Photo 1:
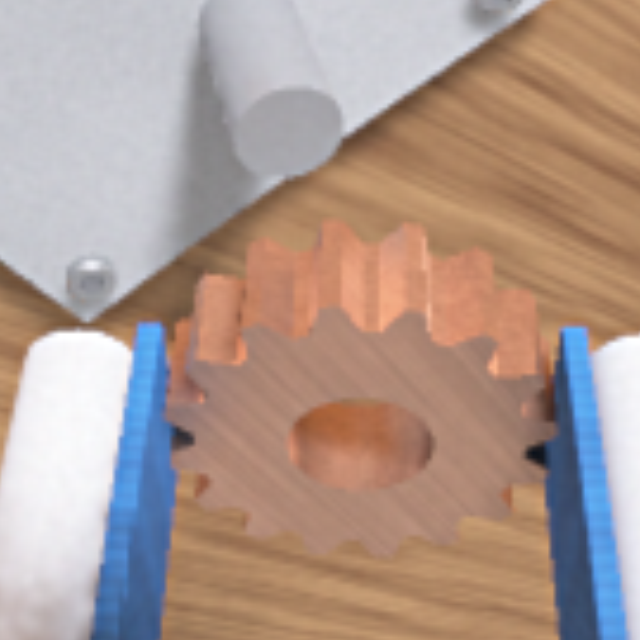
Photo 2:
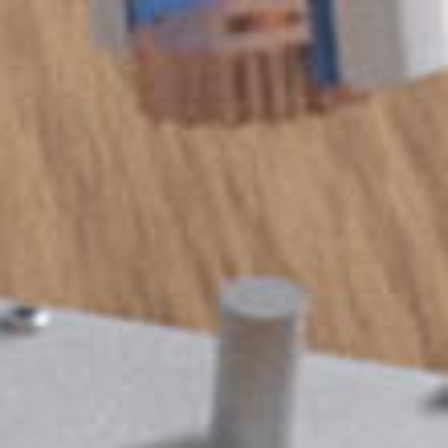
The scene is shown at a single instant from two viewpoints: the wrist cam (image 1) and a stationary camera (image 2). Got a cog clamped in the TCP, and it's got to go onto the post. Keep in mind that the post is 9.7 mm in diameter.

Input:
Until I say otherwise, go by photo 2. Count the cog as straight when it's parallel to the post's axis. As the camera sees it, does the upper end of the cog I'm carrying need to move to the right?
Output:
Yes
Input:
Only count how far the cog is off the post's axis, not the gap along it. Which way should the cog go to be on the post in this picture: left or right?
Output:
right
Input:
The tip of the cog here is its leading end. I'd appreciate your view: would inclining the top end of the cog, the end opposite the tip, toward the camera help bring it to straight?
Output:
Yes
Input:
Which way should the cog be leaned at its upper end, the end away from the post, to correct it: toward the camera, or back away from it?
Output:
Toward the camera
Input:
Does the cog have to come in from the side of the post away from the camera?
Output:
No
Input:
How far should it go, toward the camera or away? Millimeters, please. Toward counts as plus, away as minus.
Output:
-1.4 mm
